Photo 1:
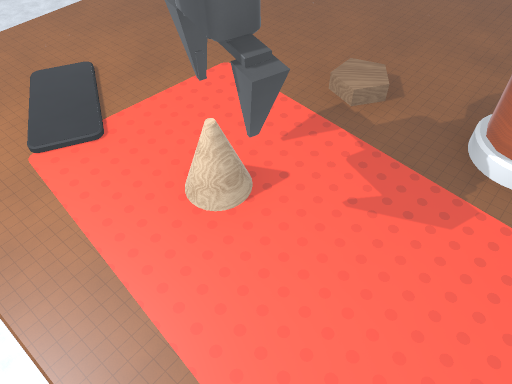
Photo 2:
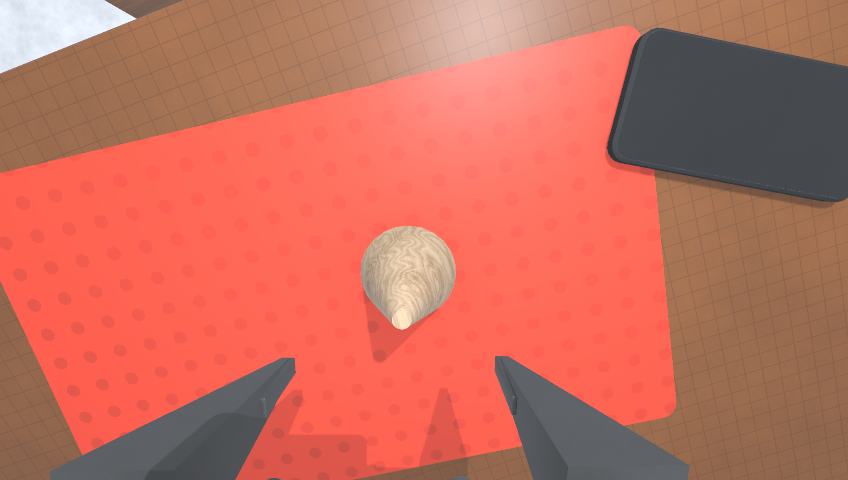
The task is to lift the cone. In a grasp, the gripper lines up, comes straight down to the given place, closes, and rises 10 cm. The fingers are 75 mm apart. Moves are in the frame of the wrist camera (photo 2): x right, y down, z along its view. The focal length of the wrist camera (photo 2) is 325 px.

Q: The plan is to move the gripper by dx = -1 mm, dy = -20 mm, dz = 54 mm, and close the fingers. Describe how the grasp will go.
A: It's held firmly, and lifts cleanly.

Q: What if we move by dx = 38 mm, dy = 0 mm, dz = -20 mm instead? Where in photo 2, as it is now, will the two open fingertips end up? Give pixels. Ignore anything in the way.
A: (392, 389) and (630, 387)

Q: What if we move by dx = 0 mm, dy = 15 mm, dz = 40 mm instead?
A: (327, 365) and (477, 364)
